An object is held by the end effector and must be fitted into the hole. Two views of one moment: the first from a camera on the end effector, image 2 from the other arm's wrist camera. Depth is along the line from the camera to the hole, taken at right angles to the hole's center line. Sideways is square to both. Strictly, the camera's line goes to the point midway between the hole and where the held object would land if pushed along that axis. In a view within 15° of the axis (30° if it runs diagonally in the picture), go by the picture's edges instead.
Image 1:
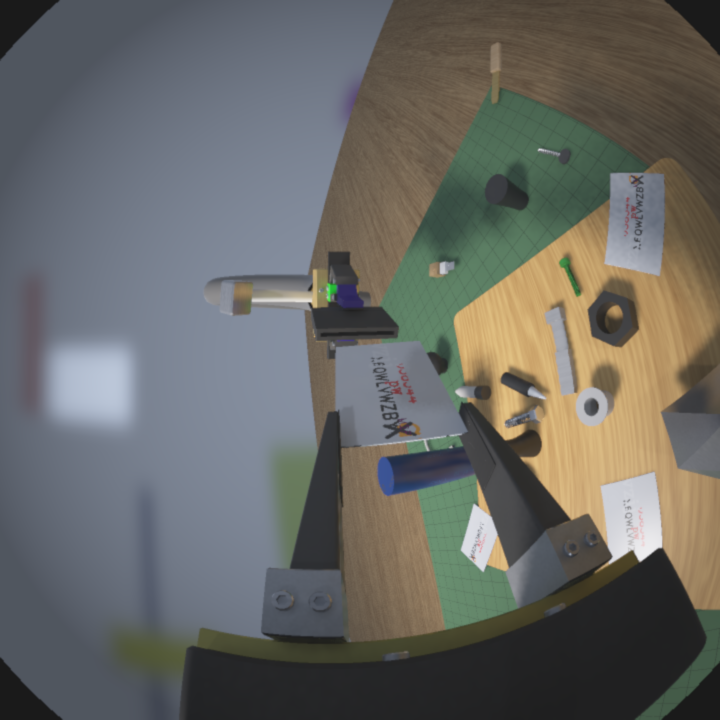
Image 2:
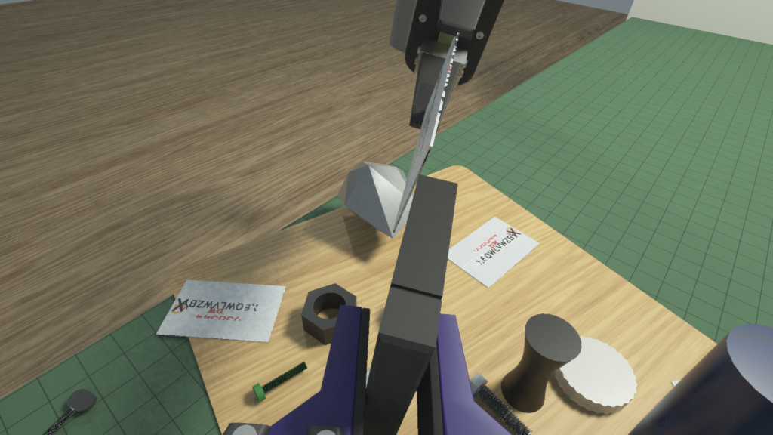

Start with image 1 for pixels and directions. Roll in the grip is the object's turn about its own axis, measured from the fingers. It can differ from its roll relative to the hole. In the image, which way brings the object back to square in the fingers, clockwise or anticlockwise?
clockwise
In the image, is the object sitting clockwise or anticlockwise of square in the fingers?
anticlockwise
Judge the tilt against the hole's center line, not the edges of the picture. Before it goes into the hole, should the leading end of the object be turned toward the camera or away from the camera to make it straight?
toward
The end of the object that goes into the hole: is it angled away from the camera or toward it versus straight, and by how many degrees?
Away from the camera, 5°
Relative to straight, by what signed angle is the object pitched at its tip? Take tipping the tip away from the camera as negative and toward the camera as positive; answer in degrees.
-5°
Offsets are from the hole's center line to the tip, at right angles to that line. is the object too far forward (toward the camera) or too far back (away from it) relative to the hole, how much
too far forward, 3.4 mm
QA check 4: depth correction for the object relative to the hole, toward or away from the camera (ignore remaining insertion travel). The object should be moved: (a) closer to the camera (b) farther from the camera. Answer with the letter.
b
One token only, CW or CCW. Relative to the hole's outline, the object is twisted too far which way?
CCW
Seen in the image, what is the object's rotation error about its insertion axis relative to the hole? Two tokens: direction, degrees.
anticlockwise 7
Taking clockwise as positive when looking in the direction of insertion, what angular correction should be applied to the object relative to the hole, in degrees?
7°
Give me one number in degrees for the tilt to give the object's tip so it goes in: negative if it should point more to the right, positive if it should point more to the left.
+8°
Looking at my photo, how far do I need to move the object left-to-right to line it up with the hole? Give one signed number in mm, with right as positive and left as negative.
-8.0 mm
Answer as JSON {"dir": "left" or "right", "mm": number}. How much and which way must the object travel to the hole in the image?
{"dir": "left", "mm": 8.0}
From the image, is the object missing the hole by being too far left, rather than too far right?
No
